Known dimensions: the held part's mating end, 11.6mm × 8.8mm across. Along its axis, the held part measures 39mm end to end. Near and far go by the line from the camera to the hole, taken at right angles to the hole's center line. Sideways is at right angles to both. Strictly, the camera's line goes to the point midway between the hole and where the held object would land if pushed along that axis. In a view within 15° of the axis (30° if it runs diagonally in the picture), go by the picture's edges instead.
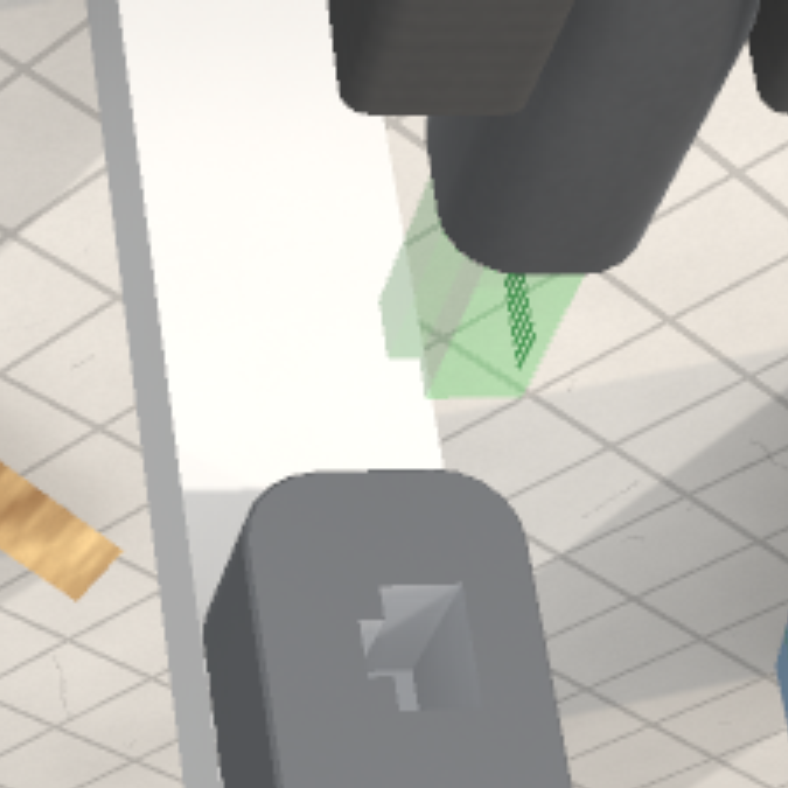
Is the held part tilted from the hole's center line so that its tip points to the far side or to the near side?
near side
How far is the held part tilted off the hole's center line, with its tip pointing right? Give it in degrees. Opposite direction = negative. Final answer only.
1
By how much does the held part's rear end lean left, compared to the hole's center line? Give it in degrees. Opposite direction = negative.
1
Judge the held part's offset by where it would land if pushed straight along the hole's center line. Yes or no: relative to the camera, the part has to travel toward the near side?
No
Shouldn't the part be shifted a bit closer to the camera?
No
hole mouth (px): (431, 646)
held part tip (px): (461, 331)
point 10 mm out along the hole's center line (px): (466, 584)
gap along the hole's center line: 45.0 mm
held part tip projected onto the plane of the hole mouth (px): (301, 657)
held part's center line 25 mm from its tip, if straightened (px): (586, 78)
